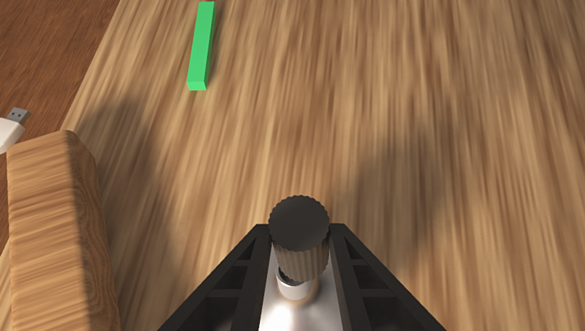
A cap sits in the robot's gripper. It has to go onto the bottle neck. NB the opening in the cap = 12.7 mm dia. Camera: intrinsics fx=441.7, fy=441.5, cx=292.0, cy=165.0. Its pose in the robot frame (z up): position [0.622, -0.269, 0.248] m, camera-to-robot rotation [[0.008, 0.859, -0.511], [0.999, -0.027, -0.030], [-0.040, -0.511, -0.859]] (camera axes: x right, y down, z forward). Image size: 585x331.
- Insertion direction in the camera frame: [0.04, 0.51, 0.86]
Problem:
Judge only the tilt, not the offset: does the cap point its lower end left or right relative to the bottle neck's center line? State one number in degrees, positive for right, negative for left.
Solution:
1
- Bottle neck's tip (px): (293, 268)
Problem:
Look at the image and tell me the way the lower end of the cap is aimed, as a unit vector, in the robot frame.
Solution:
[0.00, 0.02, -1.00]
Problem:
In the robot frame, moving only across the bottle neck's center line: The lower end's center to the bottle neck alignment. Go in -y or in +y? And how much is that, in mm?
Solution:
3.5 mm -y
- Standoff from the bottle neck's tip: 10.6 mm
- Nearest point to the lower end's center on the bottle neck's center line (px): (292, 258)
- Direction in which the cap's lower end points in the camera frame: [0.06, 0.51, 0.86]
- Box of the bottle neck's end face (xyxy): [275, 251, 311, 286]
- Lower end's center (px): (302, 256)
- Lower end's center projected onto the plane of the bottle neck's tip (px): (303, 266)
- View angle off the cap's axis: 19°
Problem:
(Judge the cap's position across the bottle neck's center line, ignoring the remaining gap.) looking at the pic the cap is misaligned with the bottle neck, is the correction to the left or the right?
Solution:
to the left
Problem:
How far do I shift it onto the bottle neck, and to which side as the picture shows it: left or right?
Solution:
3.5 mm to the left
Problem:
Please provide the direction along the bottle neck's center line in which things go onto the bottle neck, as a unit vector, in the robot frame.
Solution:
[0.00, 0.00, -1.00]
